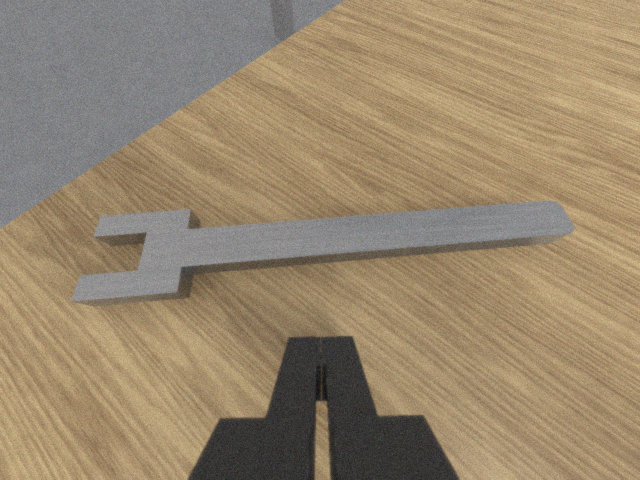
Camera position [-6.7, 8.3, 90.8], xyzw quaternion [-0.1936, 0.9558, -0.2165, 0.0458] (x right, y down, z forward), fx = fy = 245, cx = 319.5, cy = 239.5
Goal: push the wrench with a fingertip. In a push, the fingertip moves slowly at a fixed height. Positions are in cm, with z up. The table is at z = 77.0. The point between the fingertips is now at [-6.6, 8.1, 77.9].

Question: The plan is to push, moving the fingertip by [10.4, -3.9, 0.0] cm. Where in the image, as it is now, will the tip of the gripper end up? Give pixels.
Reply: [189, 214]

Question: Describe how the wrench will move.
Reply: It slides, and turns clockwise by about 15° (seen from above).
